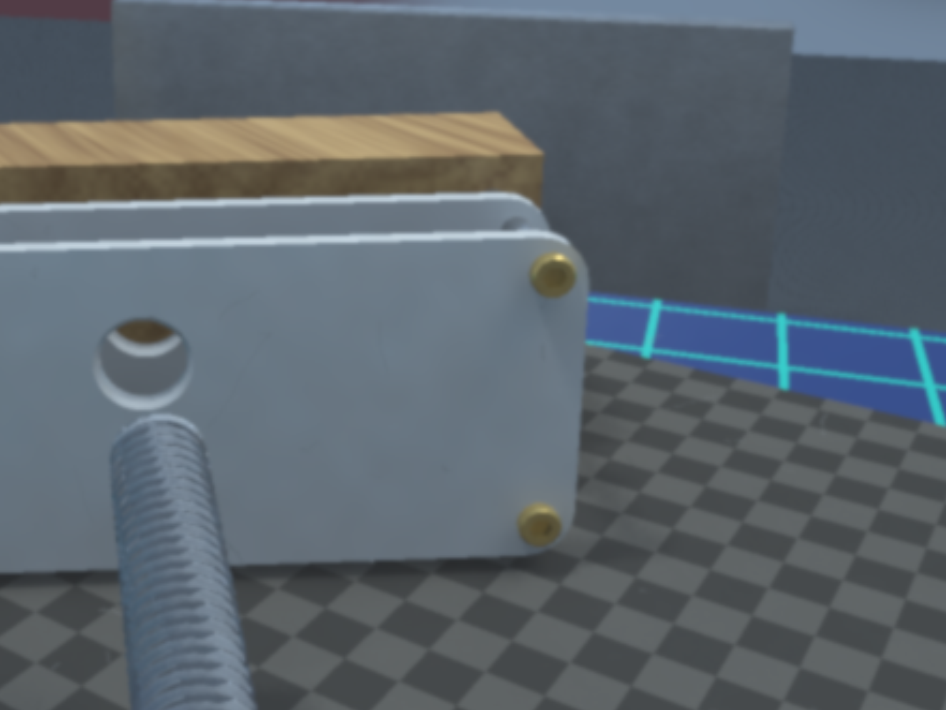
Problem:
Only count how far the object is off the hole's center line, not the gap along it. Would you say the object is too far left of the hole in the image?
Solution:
No
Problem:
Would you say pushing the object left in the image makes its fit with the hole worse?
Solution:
No
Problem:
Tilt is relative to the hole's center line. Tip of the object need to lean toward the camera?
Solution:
No
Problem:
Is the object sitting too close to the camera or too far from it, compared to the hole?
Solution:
Too close
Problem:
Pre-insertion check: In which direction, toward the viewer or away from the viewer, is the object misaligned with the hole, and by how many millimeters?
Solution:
Toward the viewer, 1.5 mm
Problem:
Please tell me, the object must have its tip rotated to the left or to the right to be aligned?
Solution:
To the right.
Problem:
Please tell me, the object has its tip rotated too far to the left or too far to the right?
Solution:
Too far to the left.
